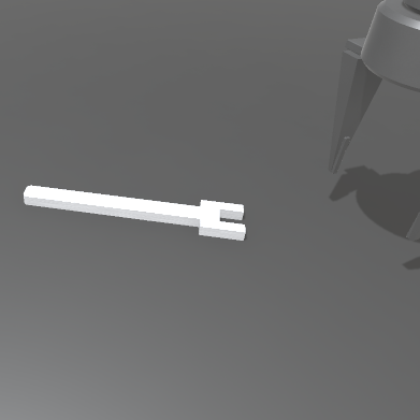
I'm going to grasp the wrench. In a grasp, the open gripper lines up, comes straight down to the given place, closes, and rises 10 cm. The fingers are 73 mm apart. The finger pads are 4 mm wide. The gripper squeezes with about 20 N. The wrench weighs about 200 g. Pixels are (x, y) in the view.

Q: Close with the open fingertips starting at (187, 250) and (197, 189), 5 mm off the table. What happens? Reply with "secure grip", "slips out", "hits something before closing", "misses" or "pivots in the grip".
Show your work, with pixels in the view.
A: Way in: clear.
The fingers overlap it by 3 mm from their tips.
Width at the pads: 14 mm
Once gripped, the pads press on it head-on.
Weight: about 200 g
Center of mass: (141, 209), 41 mm horizontally from the middle of where it's gripped
The pads can hold that.
Answer: secure grip
